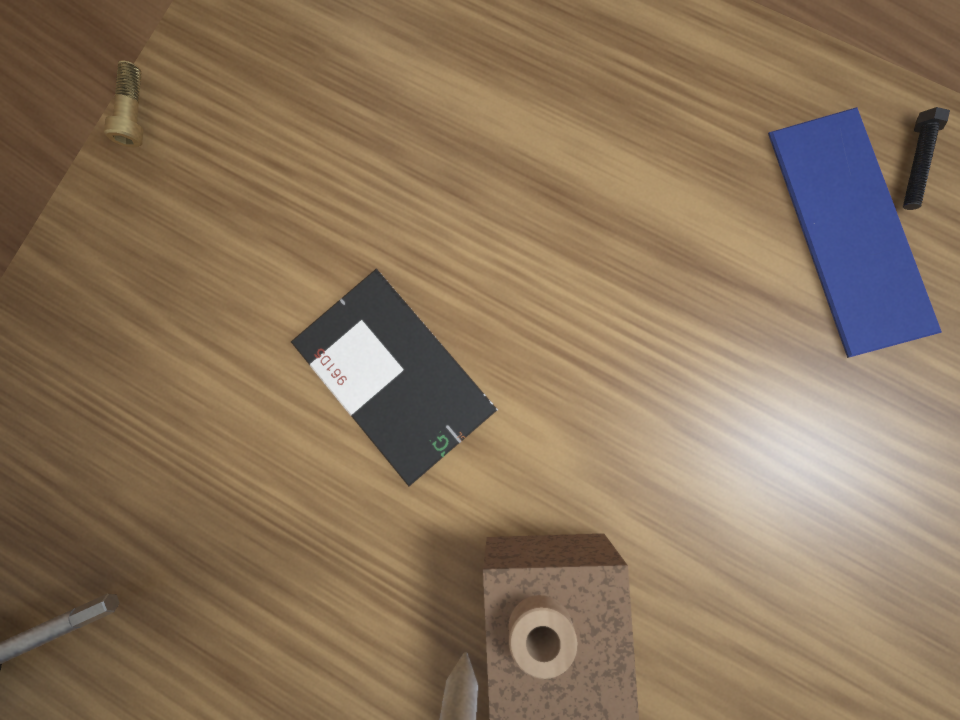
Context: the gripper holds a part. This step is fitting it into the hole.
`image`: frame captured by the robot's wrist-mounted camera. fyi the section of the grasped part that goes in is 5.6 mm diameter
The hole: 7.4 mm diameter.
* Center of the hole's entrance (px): [543, 644]
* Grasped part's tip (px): [465, 654]
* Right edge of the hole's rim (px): [560, 644]
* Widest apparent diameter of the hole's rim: 37 px
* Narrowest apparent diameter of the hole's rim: 34 px
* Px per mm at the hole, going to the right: 4.7
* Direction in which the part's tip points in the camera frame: [0.05, 0.00, 1.00]
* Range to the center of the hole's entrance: 11.3 cm
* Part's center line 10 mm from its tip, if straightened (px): [460, 688]
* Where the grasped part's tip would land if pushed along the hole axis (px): [469, 625]
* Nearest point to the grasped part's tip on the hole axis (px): [548, 675]
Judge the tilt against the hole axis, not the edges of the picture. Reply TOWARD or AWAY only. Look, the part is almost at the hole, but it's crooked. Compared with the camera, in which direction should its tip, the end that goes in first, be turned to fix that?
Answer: AWAY
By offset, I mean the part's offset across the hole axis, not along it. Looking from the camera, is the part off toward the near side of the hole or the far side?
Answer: Near side
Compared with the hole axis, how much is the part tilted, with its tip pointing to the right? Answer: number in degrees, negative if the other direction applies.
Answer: -0.2
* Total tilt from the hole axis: 4.7°
